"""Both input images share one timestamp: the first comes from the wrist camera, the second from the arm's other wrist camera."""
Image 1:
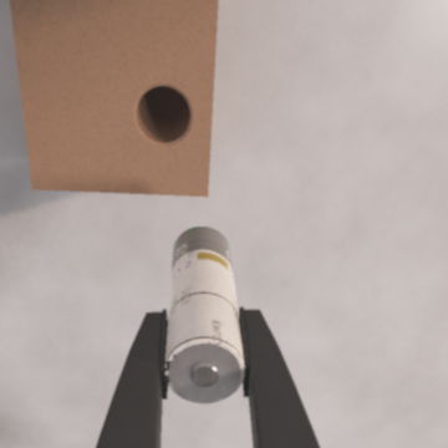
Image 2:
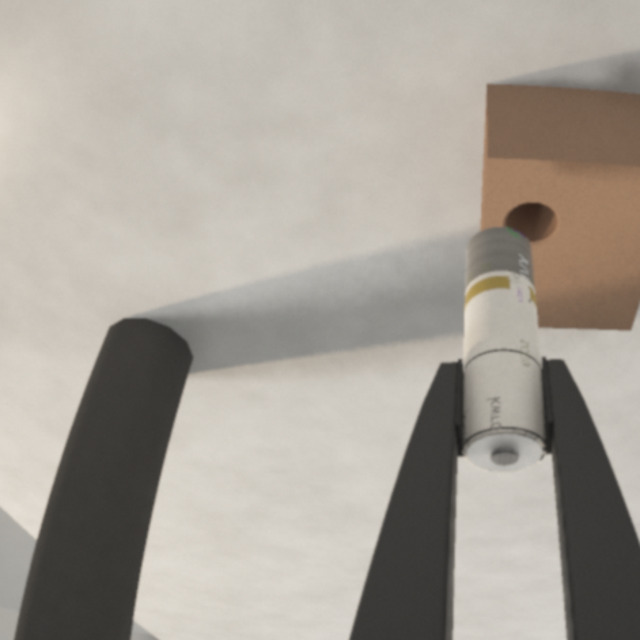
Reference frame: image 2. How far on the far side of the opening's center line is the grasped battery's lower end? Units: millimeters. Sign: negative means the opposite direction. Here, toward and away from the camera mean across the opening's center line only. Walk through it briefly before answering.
Image 2: leading end at (499,250), opening at (531,224)
Image 1: leading end at (201,253), opening at (163,115)
Let g be the gap along the axis, d the offset away from image 2's camera, and s the offset to the right in image 2
s ≈ -10.8 mm
In image 2 it looks 6.6 mm out along the axis: 0.64 g + 0.77 d + 0.03 s = 6.6
In image 1 it looks 37.0 mm out along the axis: 0.22 g - 0.93 d + 0.28 s = 37.0
Solving: g = 48.7 mm, d = -31.5 mm
=> -31.5
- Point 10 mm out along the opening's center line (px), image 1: (162,122)
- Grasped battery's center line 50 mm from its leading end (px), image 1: (203,338)
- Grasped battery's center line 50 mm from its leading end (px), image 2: (503,397)
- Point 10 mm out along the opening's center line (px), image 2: (533,242)
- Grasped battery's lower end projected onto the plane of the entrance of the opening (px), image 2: (496,155)
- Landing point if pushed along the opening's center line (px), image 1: (200,200)

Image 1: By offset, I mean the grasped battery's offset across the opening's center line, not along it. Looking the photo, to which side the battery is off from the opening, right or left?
Right

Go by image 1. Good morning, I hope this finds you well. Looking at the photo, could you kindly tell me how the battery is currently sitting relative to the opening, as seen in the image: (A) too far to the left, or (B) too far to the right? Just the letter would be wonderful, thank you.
B
